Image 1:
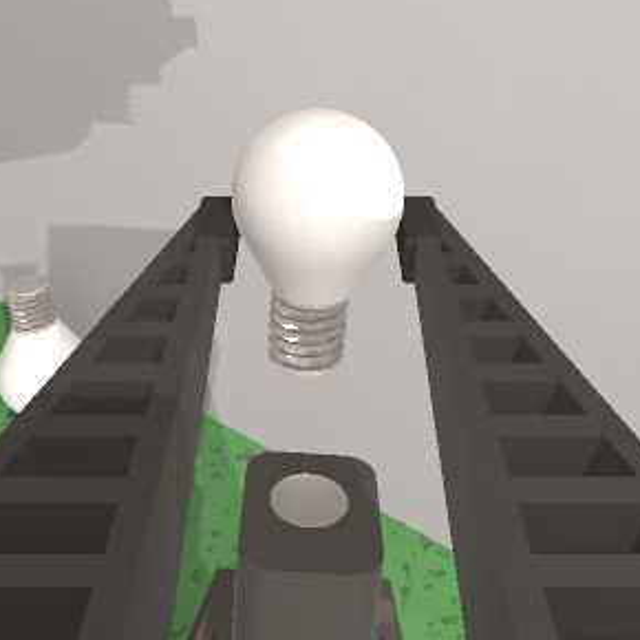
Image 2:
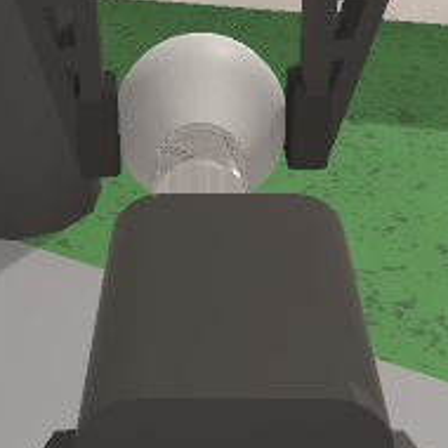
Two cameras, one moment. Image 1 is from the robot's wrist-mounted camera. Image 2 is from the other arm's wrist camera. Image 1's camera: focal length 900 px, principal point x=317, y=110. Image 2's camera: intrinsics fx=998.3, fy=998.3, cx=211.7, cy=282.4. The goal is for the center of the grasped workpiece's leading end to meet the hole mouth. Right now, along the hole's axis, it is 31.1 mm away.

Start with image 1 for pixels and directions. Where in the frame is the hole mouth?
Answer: x=309, y=499
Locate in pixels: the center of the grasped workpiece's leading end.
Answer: x=304, y=357
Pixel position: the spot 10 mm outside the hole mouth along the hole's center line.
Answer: x=313, y=455
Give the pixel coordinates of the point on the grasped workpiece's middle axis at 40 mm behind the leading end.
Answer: x=321, y=147
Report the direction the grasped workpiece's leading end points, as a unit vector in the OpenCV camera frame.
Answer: [-0.07, 0.96, 0.26]
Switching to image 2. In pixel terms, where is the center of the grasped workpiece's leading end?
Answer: x=199, y=204
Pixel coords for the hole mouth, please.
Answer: x=223, y=332
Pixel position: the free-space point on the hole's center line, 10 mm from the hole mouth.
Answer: x=222, y=288
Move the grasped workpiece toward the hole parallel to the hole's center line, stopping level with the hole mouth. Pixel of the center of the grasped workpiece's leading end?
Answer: x=196, y=324
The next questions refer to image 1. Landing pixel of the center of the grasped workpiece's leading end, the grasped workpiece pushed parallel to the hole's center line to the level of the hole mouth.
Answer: x=292, y=502
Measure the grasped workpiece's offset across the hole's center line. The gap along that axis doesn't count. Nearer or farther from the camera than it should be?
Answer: nearer
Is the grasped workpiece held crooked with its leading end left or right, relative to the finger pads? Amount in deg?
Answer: Left, 4.2°
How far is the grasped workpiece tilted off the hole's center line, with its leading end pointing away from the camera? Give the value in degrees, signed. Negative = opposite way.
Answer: -0.4
